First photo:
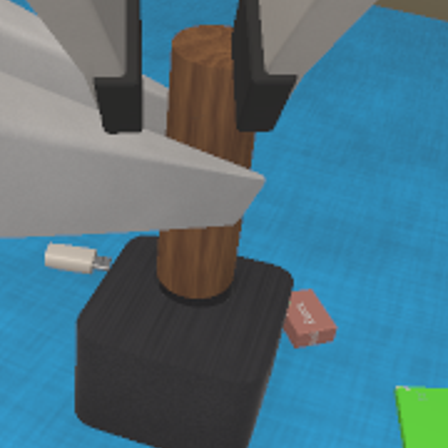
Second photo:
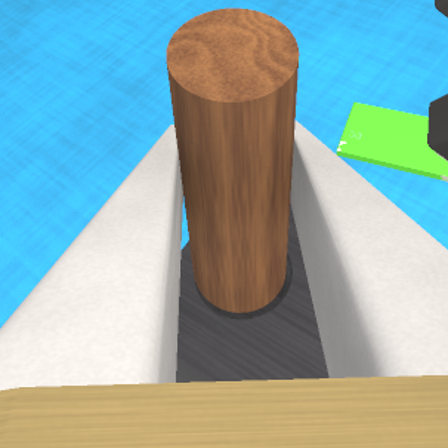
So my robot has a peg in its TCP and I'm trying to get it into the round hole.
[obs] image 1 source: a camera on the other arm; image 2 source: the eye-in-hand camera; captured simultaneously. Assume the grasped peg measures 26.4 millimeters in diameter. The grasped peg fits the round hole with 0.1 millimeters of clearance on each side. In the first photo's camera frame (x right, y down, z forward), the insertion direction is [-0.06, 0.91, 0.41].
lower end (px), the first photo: (195, 270)
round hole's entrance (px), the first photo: (196, 280)
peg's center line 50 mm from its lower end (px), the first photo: (208, 151)
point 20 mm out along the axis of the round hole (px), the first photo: (203, 233)
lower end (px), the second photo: (239, 266)
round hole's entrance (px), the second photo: (243, 271)
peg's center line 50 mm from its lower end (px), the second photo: (235, 160)
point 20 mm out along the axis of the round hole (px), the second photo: (234, 231)
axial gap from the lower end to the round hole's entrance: 3.9 mm
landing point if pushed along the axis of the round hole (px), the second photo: (241, 273)
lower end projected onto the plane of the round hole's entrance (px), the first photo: (193, 279)
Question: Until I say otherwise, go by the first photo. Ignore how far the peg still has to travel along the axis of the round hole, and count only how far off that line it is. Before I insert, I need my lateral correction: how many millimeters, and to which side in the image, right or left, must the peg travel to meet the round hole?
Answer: 0.9 mm, right
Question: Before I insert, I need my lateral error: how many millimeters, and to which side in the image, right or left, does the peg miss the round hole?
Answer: 0.9 mm, left
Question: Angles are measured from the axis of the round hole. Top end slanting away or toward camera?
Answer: toward
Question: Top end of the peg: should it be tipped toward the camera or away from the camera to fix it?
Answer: away
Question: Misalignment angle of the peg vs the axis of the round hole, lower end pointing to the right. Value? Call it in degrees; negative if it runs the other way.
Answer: +1
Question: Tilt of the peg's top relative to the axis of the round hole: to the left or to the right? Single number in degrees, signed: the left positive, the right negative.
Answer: +1
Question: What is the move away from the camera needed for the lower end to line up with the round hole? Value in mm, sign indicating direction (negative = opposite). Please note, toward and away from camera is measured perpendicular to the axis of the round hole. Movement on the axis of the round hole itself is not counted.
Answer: -0.2
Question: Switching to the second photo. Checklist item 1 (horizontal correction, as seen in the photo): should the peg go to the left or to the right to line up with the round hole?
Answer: Right
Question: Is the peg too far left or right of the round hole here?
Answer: left
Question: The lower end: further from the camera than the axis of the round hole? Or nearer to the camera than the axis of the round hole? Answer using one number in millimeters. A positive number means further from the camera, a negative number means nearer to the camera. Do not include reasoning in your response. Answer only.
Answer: -0.7
